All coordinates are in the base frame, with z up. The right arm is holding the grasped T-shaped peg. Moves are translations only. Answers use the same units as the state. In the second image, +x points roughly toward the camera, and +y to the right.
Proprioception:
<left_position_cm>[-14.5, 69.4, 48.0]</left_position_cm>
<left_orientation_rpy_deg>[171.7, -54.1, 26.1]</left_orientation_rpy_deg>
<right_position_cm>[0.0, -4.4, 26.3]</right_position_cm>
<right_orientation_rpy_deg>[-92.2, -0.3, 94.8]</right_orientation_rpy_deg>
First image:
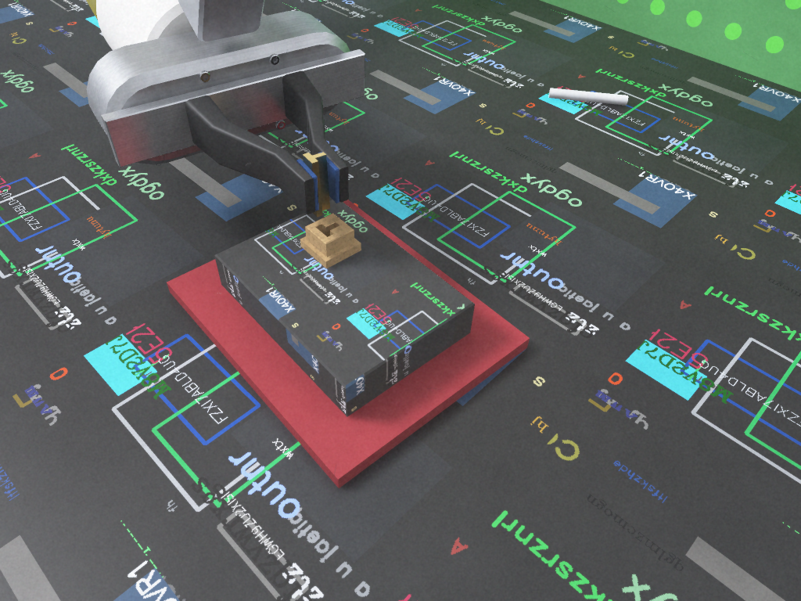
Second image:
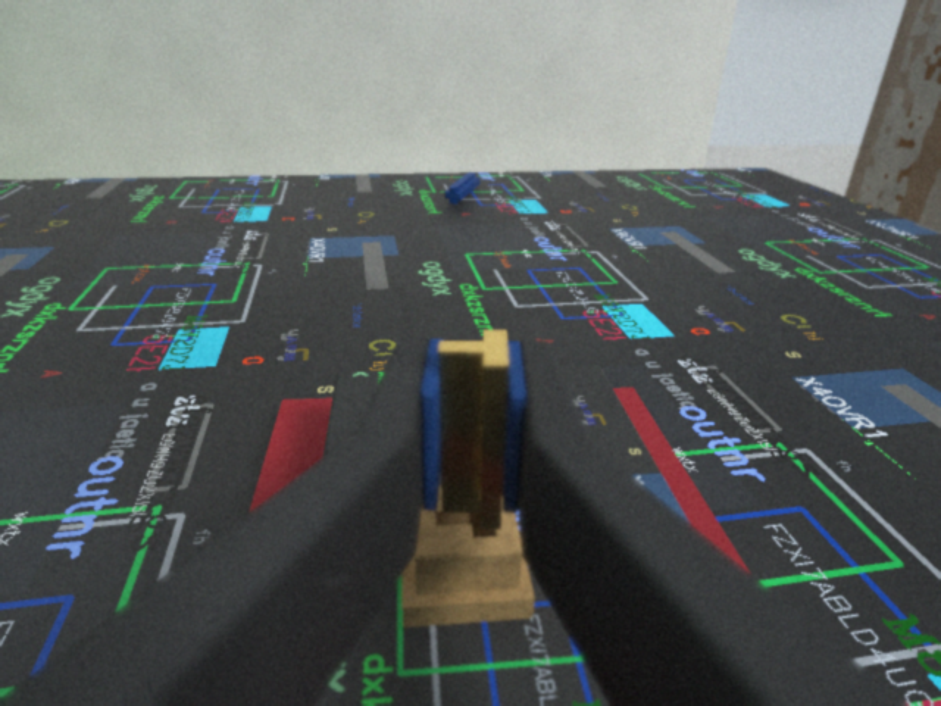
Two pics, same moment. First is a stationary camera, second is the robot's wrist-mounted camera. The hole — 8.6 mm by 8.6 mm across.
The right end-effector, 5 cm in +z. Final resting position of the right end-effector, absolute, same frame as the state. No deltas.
[0.0, -4.4, 31.3]
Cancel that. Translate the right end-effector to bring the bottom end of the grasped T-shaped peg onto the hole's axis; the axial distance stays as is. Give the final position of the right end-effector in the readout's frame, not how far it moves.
[-0.5, -4.5, 26.3]
